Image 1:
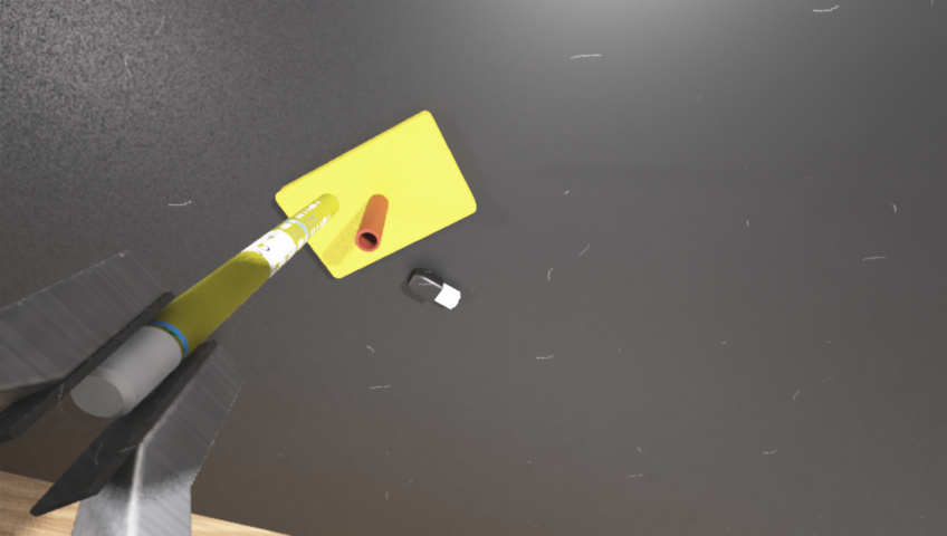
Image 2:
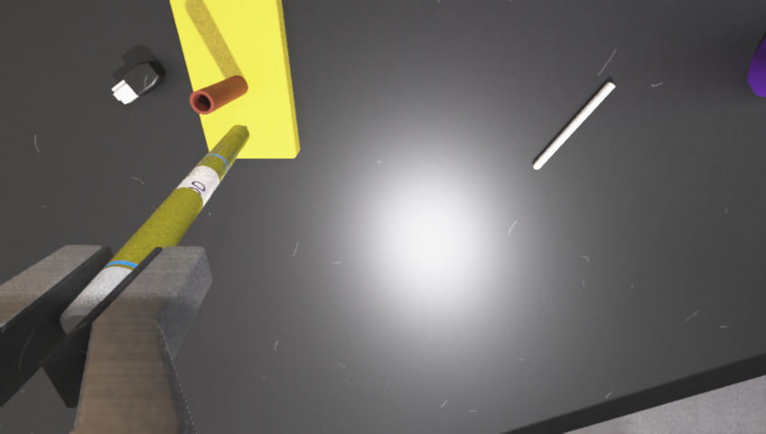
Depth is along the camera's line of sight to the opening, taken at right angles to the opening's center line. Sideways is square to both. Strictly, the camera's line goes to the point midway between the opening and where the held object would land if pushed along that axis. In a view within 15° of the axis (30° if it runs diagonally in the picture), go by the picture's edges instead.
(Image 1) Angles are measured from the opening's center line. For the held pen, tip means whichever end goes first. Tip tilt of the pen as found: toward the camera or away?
As found, the tip is tilted 5° away from the camera.

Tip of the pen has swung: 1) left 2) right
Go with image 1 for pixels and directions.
2

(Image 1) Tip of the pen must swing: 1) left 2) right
1

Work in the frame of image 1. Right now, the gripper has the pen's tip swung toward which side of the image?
Right

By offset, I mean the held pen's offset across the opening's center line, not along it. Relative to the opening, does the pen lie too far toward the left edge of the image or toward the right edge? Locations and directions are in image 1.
It lies too far toward the left edge.

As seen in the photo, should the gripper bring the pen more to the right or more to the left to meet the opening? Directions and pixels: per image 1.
It should bring it more to the right.

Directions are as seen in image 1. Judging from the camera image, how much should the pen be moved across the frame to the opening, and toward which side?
19.8 mm toward the right

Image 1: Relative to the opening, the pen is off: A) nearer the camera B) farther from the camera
A
